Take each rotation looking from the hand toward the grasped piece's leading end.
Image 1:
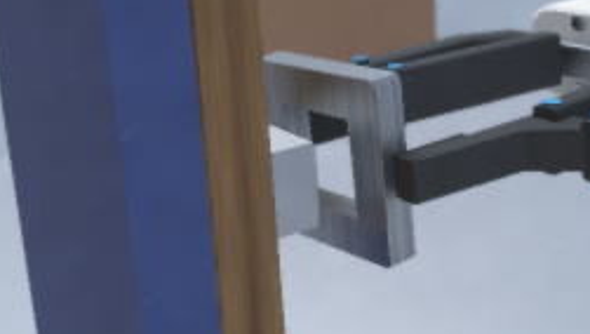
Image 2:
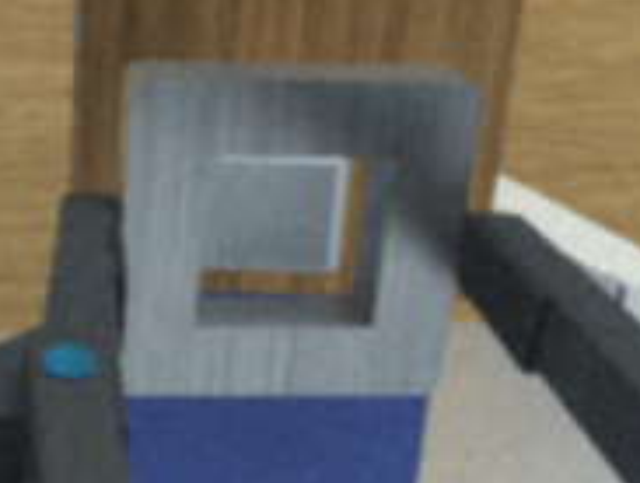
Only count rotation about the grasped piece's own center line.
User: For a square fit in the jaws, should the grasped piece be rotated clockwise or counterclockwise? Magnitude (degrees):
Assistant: Clockwise, 0.1°
